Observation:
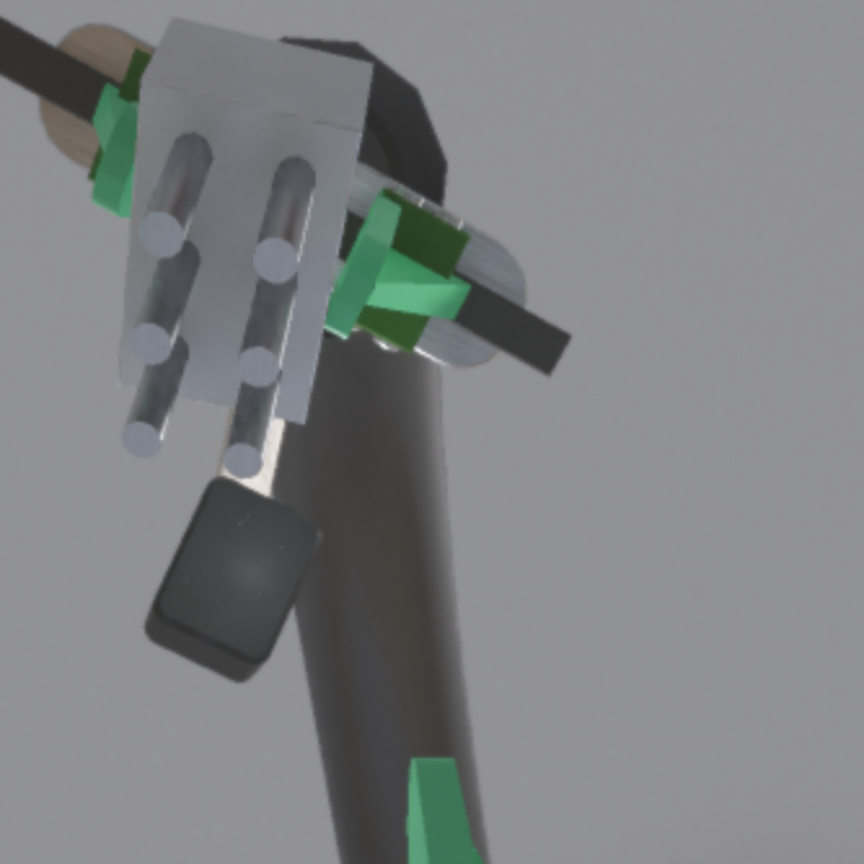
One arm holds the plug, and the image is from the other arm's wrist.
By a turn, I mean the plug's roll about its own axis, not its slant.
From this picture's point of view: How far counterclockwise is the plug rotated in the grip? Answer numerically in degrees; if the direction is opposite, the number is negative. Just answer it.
+13.6
